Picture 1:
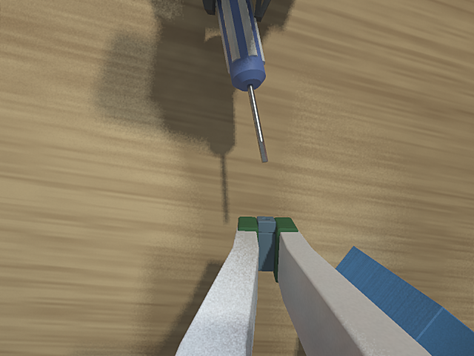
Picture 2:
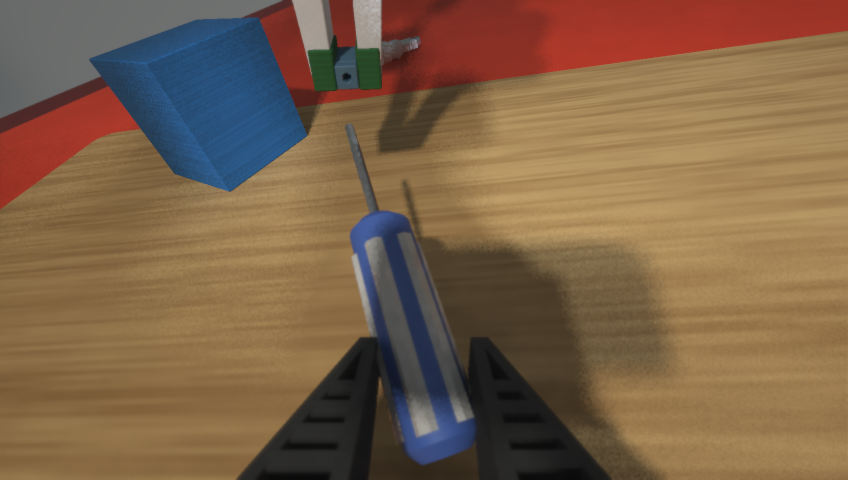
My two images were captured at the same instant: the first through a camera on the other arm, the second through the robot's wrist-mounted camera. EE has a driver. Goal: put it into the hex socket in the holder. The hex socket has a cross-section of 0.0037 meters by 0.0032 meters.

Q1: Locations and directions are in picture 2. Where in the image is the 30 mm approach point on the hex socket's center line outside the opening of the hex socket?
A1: [344, 113]
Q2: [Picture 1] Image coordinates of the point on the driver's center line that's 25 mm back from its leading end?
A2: [255, 113]
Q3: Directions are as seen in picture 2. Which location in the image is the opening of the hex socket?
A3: [346, 78]
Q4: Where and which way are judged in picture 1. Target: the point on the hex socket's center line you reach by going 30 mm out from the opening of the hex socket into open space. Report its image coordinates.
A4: [268, 153]
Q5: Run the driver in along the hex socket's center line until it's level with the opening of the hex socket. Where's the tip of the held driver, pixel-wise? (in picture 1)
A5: [263, 214]
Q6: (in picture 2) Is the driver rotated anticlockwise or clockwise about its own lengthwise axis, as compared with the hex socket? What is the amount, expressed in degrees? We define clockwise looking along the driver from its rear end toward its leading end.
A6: Hard to tell from this view: somewhere between 7° clockwise and 21° anticlockwise. I'd look again from closer, or from another side.
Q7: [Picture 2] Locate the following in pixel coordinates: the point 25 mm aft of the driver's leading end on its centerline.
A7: [365, 182]
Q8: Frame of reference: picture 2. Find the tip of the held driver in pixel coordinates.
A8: [349, 126]
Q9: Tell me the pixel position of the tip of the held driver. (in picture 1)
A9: [265, 162]
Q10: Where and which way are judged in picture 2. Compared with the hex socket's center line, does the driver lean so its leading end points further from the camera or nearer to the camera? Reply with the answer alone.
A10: Nearer
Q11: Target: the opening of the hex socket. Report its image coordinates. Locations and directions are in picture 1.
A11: [266, 218]
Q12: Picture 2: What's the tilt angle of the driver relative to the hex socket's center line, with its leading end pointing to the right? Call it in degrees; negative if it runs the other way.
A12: -14
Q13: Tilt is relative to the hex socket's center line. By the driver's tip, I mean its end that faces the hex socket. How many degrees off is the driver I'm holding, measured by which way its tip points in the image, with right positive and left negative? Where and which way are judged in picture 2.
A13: -14°
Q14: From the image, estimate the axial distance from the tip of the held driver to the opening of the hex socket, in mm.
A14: 25.8
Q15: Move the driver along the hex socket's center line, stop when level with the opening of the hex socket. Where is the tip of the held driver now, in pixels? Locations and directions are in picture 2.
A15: [350, 95]
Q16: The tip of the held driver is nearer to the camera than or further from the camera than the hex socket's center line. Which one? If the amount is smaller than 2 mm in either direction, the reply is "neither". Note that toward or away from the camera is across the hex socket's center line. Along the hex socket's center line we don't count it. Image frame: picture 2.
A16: Further
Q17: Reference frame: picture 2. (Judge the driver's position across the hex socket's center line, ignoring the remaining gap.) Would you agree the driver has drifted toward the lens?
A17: No
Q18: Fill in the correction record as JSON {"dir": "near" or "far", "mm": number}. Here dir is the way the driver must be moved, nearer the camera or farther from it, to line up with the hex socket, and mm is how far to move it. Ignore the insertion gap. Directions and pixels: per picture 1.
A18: {"dir": "near", "mm": 6.4}
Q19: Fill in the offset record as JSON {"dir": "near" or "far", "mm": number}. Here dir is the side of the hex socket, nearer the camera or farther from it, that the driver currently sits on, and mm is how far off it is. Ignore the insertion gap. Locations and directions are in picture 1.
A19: {"dir": "far", "mm": 6.4}
